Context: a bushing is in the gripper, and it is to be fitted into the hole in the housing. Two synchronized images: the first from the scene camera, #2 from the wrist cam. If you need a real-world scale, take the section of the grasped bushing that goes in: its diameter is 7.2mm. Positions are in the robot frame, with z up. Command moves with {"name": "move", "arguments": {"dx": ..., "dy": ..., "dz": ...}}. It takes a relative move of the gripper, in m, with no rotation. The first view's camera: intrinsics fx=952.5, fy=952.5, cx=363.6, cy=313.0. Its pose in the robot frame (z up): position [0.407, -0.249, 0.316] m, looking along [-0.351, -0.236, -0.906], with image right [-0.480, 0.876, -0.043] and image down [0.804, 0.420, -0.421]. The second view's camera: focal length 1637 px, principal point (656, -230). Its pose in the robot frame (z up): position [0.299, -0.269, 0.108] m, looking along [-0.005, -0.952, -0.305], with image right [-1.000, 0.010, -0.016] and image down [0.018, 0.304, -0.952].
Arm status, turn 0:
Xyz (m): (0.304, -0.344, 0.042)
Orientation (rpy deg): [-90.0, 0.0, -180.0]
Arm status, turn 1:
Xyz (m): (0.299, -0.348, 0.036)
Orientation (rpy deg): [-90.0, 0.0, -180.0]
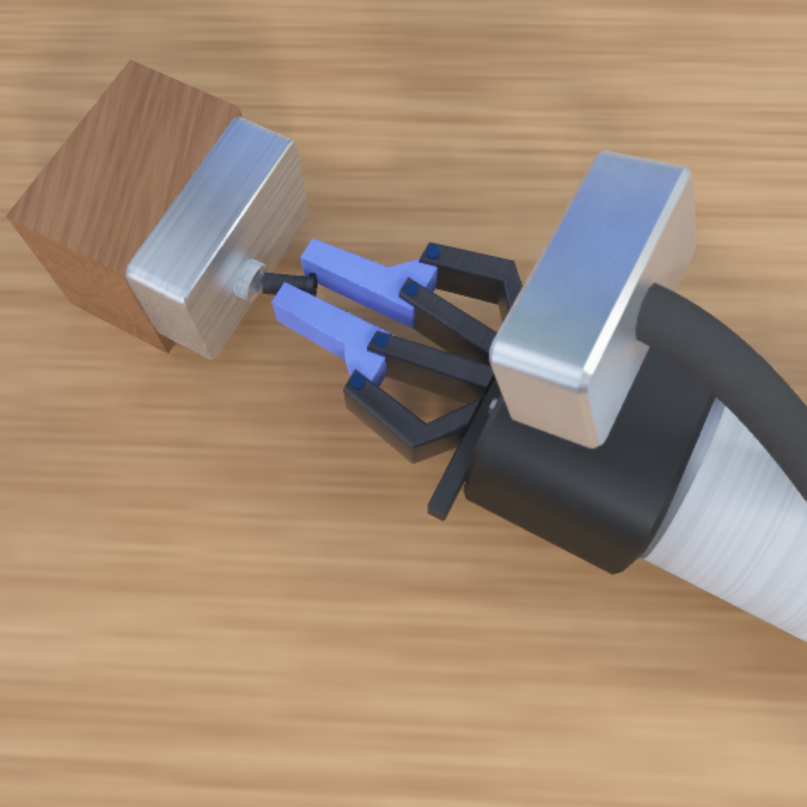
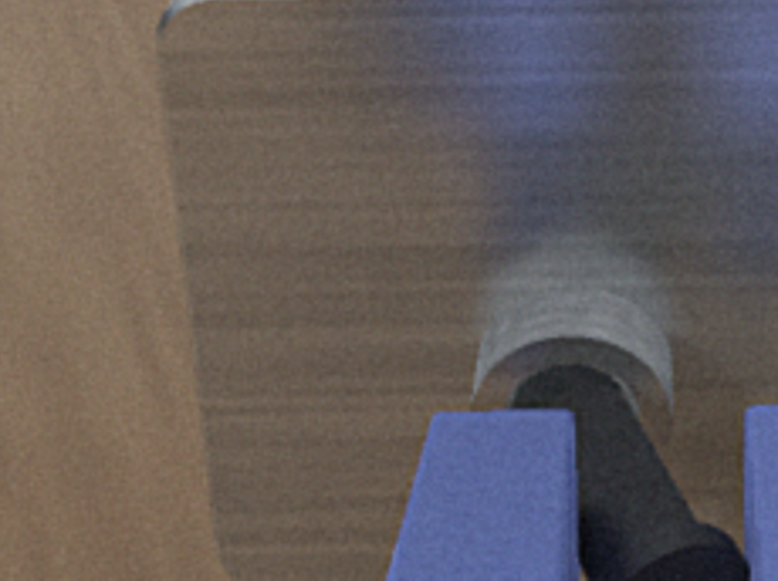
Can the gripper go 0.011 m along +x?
{"name": "move", "arguments": {"dx": 0.011, "dy": 0.000, "dz": 0.000}}
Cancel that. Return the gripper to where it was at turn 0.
{"name": "move", "arguments": {"dx": 0.005, "dy": 0.004, "dz": 0.006}}
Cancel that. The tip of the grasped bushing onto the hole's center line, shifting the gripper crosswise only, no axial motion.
{"name": "move", "arguments": {"dx": 0.001, "dy": 0.000, "dz": -0.001}}
